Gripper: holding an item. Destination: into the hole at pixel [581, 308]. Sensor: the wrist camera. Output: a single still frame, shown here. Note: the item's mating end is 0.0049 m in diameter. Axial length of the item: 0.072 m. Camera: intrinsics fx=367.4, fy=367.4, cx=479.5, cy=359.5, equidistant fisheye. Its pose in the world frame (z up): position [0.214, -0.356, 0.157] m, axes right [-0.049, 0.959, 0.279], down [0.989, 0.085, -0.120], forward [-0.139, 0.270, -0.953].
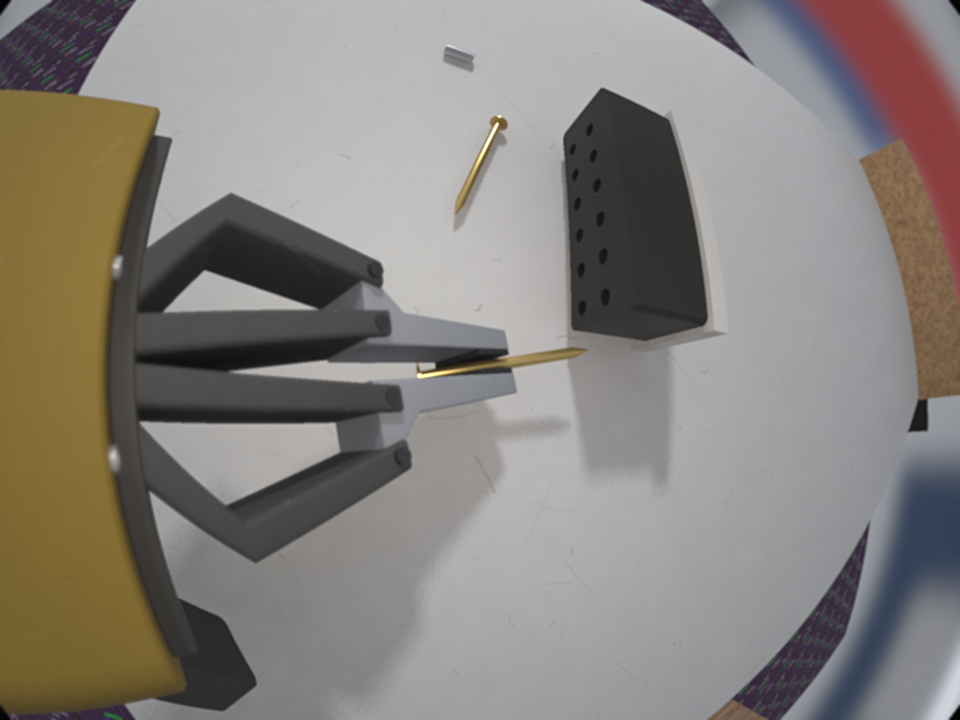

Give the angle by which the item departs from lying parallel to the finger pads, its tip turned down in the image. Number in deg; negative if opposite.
0.2

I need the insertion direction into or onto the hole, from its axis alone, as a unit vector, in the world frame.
[0.00, 1.00, 0.00]

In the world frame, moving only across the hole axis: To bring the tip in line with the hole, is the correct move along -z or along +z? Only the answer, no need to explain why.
-z

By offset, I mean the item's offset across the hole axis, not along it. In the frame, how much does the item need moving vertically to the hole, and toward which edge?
18 mm, toward the top edge

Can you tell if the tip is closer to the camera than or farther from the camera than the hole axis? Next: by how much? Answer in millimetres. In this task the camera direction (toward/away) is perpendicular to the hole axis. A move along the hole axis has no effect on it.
12 mm closer

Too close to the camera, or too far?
Too close.

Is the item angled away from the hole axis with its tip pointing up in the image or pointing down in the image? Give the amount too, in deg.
14.0° up

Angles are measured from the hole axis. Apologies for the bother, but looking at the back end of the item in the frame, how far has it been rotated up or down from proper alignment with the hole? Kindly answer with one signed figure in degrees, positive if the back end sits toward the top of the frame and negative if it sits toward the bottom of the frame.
-14.0°

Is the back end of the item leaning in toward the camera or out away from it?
away

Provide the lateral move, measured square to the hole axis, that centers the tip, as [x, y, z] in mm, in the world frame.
[-20.6, 0.0, -6.9]

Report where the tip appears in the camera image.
(587, 350)

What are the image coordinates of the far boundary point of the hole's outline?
(577, 308)

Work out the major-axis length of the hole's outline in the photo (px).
16

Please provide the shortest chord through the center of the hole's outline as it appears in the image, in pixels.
8

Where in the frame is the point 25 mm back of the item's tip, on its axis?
(534, 358)

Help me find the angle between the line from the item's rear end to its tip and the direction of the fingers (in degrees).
41.1

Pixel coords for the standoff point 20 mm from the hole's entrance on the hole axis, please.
(542, 301)

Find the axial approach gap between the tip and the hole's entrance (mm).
1

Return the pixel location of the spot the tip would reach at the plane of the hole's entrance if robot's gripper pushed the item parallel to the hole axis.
(590, 350)

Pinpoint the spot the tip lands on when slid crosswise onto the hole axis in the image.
(579, 307)

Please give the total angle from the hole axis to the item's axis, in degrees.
14.1
